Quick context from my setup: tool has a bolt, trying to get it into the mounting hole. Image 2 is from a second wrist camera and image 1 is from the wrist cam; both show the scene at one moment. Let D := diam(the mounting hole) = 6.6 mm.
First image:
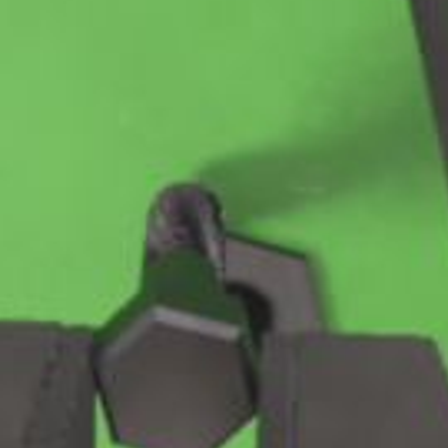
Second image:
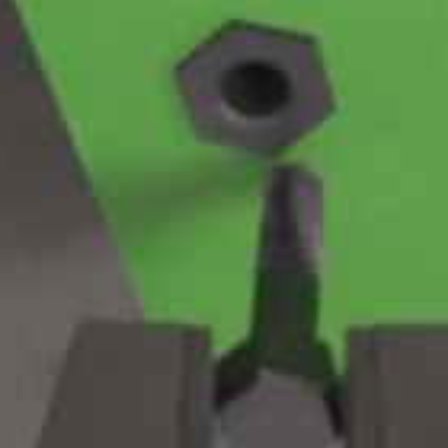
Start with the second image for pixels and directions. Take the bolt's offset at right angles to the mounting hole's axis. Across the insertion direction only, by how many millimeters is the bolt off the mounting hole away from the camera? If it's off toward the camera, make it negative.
+9.4 mm
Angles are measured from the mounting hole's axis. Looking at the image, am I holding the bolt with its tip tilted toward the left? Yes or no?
No
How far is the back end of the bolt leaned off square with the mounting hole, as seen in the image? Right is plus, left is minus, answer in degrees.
-3°
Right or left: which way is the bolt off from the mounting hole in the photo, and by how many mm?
Right, 3.8 mm
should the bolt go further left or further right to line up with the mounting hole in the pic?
further left
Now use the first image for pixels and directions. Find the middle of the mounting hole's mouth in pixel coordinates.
(233, 325)
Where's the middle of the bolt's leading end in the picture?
(186, 216)
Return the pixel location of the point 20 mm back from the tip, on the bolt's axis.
(180, 323)
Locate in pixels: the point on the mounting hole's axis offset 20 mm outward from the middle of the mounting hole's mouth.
(220, 444)
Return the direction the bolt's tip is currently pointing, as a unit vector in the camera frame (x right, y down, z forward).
[-0.02, -0.27, 0.96]
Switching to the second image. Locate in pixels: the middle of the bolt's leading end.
(294, 184)
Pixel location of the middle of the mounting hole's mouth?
(255, 93)
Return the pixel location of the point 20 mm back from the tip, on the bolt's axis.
(283, 332)
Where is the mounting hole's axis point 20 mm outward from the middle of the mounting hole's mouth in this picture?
(250, 233)
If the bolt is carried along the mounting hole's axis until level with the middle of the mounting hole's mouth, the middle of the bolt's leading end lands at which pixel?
(294, 174)
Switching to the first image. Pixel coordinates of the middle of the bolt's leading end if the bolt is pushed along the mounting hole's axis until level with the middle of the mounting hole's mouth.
(187, 209)
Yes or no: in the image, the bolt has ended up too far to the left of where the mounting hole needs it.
Yes
